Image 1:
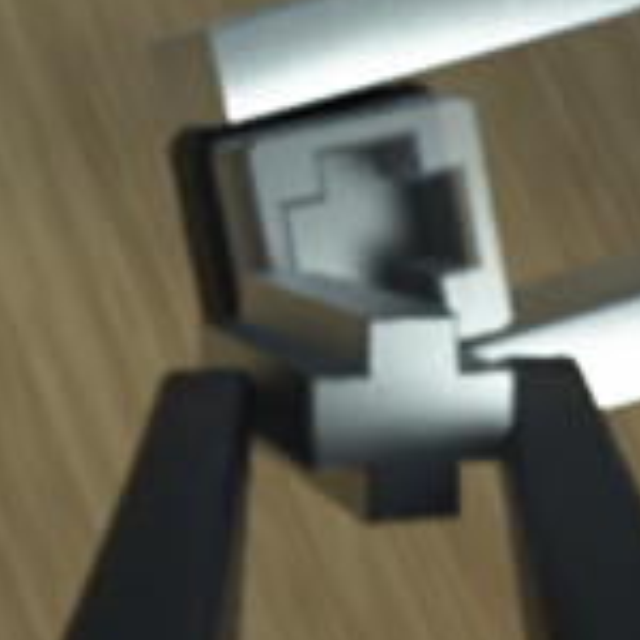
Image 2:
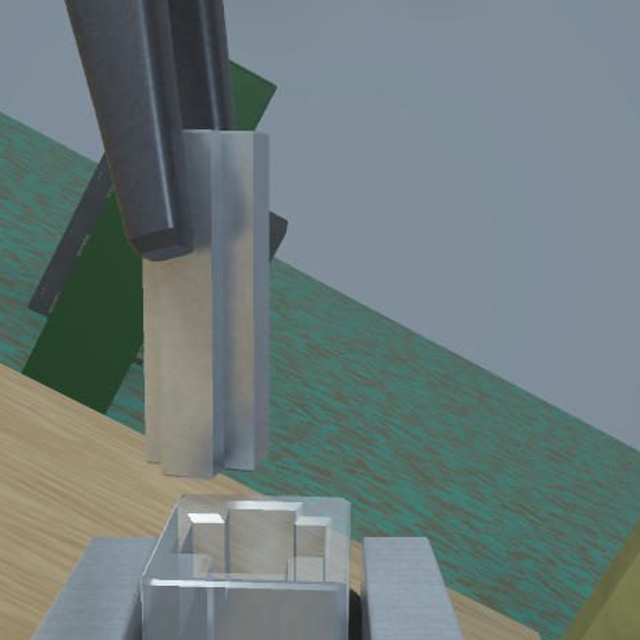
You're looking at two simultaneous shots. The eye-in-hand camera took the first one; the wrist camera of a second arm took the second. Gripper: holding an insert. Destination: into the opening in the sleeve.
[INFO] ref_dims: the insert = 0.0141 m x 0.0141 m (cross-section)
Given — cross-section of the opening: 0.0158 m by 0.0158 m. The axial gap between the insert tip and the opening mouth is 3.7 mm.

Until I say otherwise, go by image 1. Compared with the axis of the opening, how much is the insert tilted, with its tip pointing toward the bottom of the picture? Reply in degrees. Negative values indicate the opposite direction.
-2
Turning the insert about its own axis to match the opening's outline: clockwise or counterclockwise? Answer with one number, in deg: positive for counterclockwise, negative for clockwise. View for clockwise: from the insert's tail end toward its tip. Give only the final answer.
10
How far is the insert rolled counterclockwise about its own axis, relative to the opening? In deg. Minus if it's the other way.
-10
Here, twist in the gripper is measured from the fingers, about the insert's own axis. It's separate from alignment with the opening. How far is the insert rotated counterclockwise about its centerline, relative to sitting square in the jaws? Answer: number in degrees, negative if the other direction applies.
-2
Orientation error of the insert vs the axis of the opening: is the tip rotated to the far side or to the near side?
far side
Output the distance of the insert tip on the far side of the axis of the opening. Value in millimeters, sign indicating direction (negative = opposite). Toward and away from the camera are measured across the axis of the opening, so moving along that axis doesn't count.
-8.1
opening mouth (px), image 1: [382, 236]
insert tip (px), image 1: [279, 354]
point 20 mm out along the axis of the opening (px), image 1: [465, 246]
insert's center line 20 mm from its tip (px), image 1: [336, 382]
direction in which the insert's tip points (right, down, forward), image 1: [-0.21, -0.13, 0.97]
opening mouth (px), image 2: [254, 534]
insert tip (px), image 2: [208, 460]
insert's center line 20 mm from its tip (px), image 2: [206, 303]
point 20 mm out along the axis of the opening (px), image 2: [252, 364]
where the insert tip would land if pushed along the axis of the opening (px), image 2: [208, 487]
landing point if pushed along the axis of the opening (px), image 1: [267, 350]
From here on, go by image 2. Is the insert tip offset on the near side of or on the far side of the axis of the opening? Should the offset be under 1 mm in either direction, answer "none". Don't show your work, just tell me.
far side
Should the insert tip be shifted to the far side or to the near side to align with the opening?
near side
